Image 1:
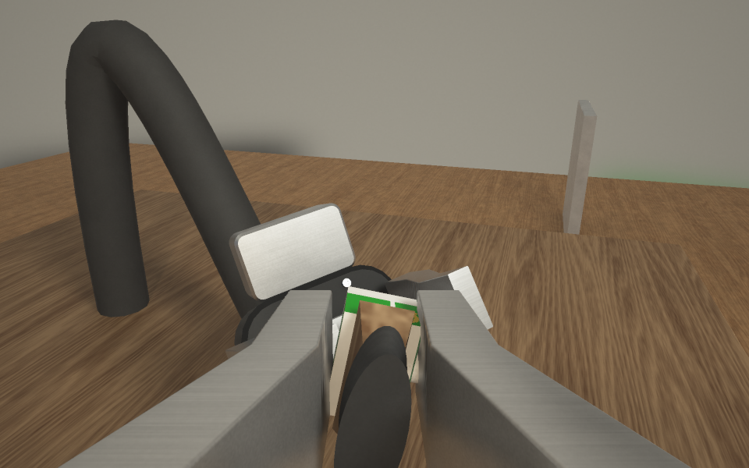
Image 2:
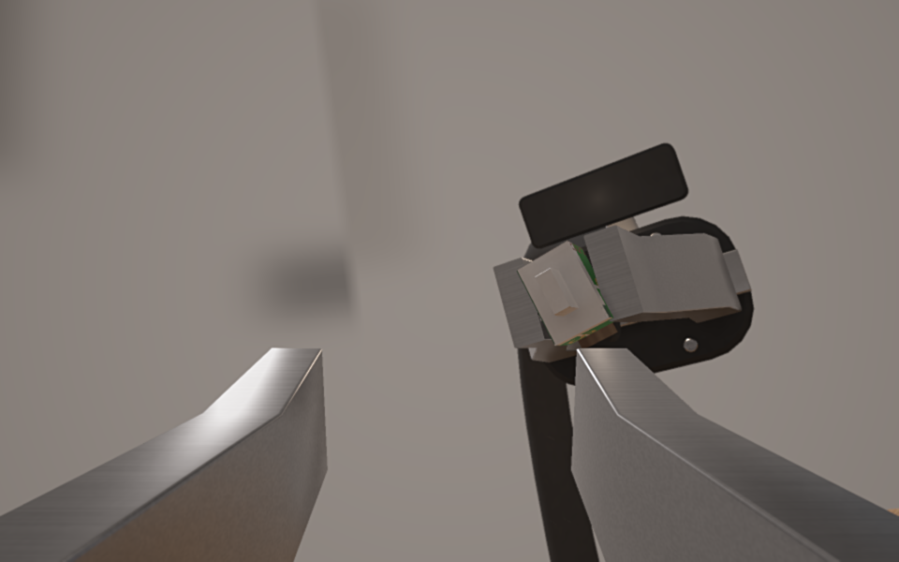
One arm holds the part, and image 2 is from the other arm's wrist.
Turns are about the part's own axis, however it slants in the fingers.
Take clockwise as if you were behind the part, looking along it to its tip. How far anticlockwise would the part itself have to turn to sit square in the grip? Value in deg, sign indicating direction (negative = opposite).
12
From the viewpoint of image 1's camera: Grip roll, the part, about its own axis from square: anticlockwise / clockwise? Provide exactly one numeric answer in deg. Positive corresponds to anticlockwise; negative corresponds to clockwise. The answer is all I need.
-12
